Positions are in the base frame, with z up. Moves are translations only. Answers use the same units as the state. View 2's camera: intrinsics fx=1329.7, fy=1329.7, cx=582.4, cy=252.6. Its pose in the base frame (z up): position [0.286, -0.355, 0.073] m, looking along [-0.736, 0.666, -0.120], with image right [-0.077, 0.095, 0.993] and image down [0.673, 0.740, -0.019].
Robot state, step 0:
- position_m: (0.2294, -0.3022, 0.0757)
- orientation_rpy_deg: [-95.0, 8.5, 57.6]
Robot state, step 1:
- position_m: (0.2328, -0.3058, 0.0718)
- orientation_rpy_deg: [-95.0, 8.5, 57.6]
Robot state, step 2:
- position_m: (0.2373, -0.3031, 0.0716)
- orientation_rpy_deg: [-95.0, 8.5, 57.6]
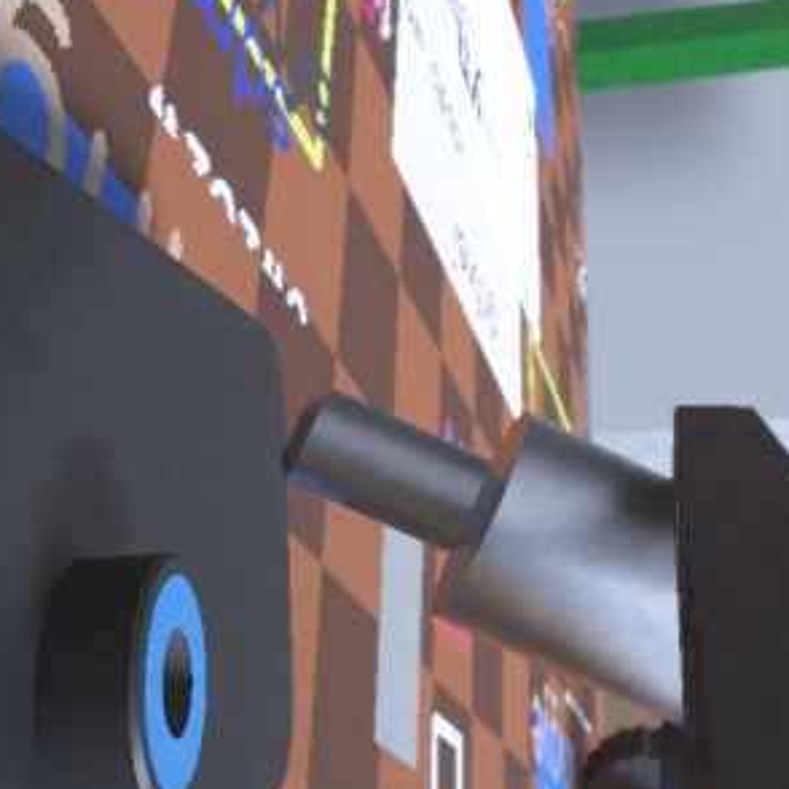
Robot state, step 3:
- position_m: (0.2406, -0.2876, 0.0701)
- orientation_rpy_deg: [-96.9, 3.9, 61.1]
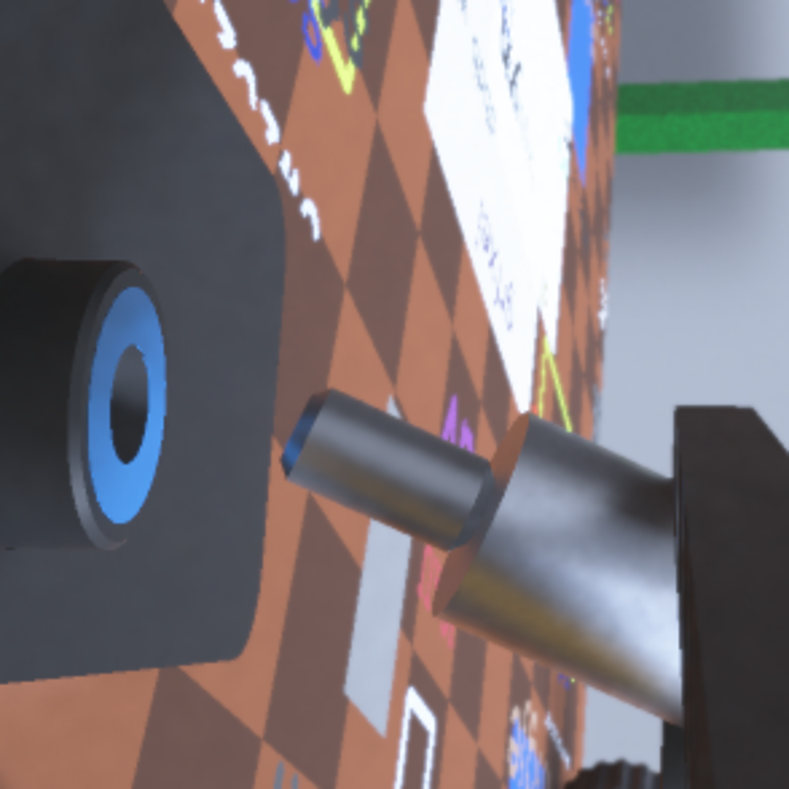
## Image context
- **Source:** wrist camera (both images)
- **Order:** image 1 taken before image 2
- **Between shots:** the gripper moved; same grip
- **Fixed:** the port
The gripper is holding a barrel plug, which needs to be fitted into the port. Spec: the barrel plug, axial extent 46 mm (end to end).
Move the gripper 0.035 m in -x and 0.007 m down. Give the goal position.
(0.2056, -0.2876, 0.0631)
